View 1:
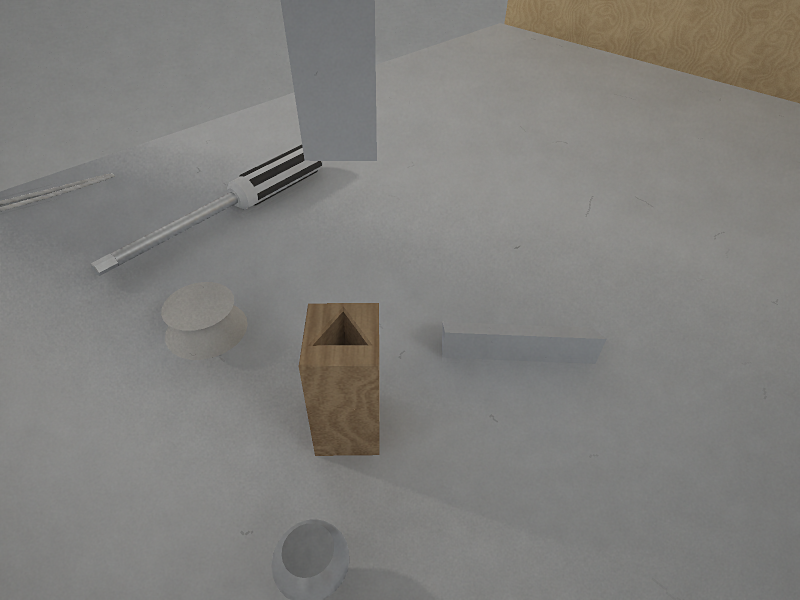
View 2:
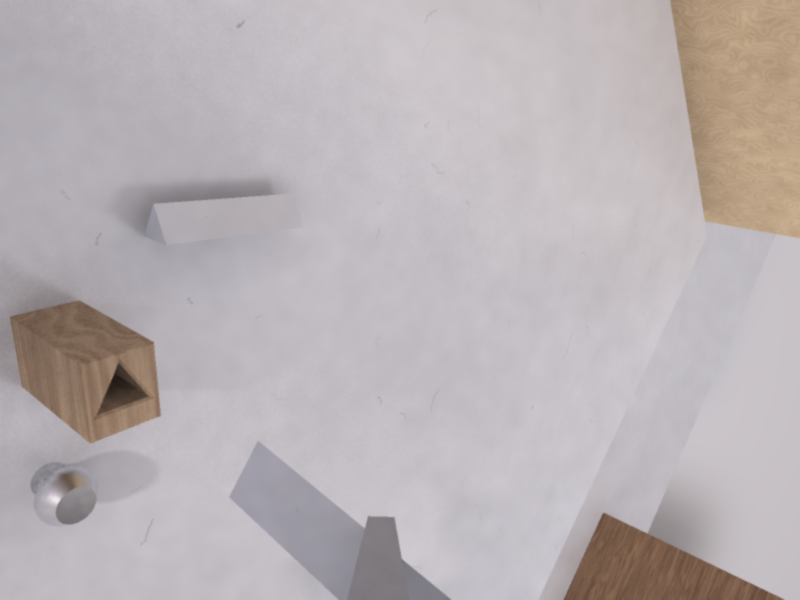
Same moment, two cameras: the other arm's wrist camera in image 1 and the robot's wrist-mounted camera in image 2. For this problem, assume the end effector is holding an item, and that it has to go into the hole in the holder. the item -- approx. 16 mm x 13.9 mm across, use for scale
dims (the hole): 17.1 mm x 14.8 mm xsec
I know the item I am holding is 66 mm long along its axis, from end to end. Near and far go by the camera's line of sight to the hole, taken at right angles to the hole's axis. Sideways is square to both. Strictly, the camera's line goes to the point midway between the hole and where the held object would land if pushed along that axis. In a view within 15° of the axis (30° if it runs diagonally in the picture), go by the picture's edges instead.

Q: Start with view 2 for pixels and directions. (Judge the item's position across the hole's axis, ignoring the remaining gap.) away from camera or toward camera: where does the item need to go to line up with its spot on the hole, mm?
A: toward camera, 2.3 mm
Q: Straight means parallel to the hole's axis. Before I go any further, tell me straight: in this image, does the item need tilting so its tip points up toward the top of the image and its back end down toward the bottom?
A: No
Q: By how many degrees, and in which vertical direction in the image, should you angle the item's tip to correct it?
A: 5° down
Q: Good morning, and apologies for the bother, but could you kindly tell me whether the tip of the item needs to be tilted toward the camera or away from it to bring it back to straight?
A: Away
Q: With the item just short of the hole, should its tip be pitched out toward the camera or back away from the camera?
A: Back away from the camera
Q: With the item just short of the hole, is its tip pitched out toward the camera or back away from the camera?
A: Out toward the camera
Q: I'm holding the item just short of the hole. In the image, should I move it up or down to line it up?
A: down
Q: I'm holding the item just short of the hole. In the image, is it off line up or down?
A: up
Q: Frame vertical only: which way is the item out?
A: Toward the top
